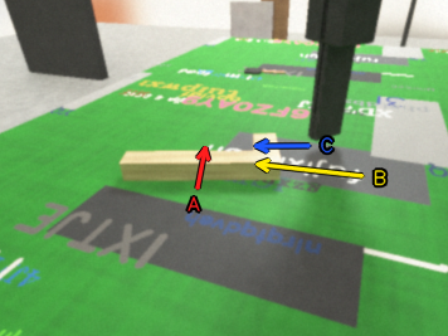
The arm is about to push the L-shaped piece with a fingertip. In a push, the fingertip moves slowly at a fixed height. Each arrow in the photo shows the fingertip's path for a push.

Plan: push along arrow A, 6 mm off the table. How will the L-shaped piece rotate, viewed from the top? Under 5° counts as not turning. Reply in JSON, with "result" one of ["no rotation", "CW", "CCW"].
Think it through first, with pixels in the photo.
The push goes from (197, 187) to (205, 148).
In the photo, it goes mostly up.
The center of mass is at (215, 162).
The push's line passes left of the center of mass.
Pushing up, left of the center of mass, turns it clockwise.
Answer: {"result": "CW"}
